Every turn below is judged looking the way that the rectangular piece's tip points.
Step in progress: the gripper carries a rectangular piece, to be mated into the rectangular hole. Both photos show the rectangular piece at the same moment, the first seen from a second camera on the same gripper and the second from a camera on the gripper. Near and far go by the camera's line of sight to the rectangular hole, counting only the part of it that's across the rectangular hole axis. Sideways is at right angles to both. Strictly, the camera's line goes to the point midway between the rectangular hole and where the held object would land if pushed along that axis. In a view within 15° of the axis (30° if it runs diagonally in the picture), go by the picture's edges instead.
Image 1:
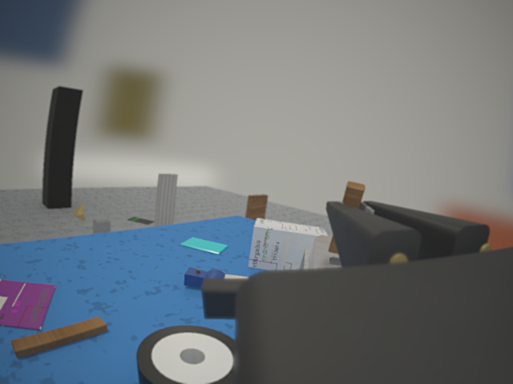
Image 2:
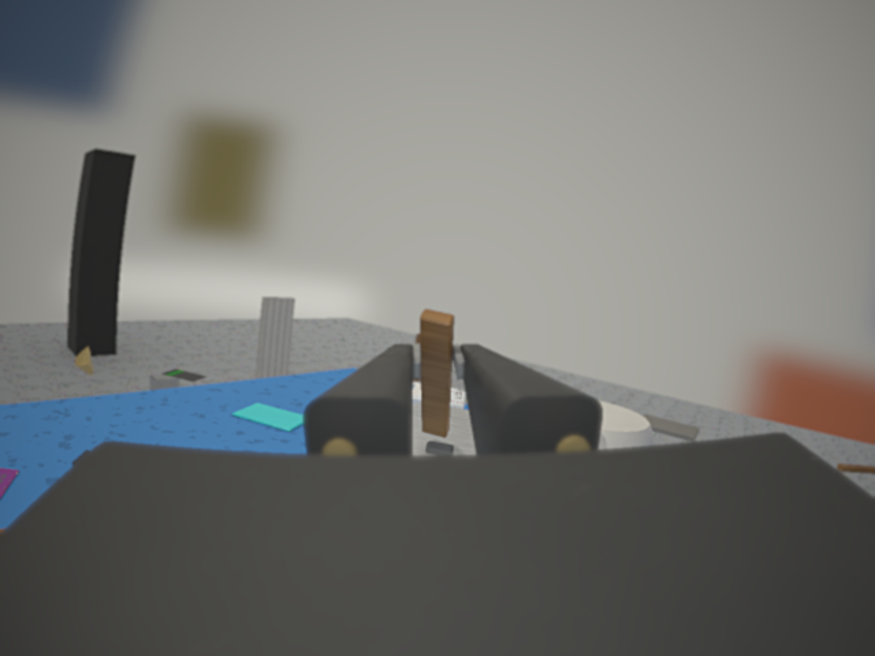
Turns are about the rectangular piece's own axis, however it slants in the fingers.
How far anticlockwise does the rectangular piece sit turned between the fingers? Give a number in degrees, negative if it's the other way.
-20
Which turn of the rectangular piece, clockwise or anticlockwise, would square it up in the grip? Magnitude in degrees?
Anticlockwise, 20 degrees
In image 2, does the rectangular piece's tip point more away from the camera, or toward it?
Away
